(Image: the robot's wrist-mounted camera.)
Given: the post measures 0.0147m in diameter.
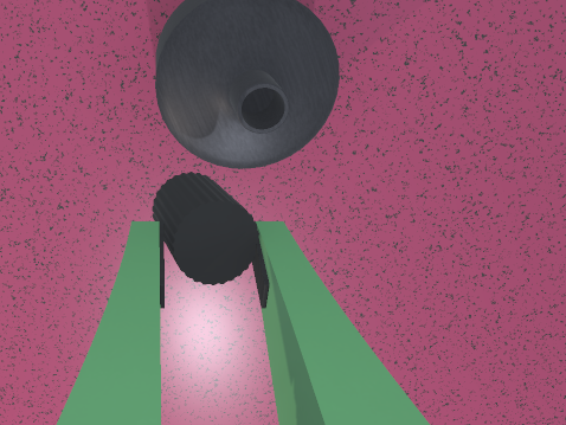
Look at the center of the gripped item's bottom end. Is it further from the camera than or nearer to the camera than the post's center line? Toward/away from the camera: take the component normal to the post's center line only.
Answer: further
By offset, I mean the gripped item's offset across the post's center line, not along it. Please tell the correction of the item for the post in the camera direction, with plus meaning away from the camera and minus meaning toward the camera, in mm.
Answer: -15.7 mm
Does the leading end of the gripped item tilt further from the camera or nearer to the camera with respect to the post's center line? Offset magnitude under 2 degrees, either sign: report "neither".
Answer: further
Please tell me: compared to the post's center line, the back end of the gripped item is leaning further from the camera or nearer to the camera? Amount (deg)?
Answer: nearer, 4.6 degrees
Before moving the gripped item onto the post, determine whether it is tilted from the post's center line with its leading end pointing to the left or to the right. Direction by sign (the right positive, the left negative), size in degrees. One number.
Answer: -13.0
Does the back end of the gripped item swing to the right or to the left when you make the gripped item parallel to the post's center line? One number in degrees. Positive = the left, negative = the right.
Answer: 13.0
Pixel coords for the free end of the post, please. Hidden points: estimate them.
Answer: [263, 108]
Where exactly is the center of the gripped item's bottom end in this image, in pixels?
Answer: [188, 208]
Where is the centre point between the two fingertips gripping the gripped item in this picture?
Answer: [206, 231]
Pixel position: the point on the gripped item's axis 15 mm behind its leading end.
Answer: [203, 226]
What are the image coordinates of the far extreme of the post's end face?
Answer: [270, 132]
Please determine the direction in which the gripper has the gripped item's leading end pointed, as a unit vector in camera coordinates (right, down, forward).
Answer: [-0.19, -0.19, 0.96]
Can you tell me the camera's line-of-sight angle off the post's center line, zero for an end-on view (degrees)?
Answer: 19.6 degrees
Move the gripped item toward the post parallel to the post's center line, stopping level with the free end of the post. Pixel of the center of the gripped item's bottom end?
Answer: [186, 187]
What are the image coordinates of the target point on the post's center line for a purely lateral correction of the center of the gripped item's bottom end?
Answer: [272, 123]
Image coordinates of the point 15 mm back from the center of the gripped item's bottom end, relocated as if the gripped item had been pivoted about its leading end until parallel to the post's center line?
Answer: [192, 235]
